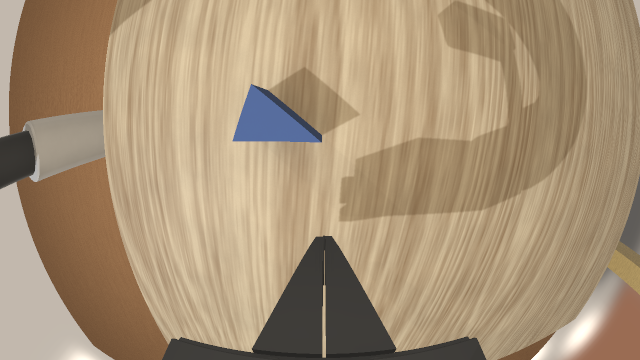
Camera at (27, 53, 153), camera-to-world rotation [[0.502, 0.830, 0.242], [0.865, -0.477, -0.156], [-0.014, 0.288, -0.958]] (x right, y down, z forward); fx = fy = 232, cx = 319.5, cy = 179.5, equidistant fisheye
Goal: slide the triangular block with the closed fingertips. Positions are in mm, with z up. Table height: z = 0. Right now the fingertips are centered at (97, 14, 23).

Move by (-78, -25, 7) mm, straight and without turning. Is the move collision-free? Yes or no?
Yes

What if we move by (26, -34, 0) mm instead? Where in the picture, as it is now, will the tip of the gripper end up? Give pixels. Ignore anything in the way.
(302, 285)
